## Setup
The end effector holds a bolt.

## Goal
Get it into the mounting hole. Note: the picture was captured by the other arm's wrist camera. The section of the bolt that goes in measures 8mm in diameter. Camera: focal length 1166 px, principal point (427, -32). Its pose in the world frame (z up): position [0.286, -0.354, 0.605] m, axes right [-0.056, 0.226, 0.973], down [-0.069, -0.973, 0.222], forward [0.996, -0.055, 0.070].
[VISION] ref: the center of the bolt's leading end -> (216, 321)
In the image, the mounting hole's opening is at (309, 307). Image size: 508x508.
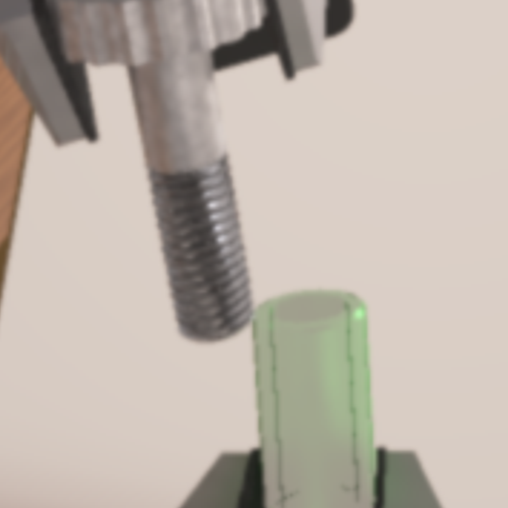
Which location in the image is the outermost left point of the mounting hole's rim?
(269, 311)
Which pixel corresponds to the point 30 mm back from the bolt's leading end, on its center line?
(165, 42)
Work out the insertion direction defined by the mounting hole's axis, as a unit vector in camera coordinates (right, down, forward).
[0.05, 1.00, 0.07]
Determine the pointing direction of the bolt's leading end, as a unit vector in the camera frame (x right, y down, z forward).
[0.11, 0.95, 0.29]
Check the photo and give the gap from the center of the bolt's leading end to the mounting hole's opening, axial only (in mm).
2.3 mm
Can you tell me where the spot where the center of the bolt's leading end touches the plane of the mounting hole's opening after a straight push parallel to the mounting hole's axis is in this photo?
(218, 343)
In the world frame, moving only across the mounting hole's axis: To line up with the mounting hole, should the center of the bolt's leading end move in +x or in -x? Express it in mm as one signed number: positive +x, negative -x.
+8.3
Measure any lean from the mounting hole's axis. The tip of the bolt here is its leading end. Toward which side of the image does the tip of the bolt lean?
Right
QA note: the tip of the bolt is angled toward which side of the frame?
Right
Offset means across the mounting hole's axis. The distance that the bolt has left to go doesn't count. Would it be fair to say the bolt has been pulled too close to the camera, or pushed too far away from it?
pulled
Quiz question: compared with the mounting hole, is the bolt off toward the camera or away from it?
Toward it
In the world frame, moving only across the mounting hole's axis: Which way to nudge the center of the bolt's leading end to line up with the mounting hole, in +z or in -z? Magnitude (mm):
+z, 8.4 mm
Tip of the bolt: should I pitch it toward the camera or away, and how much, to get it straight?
Toward, 12°
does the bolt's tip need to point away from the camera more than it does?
no
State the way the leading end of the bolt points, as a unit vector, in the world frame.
[0.22, -0.92, 0.34]
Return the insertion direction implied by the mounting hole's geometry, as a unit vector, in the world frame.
[0.00, -0.96, 0.27]
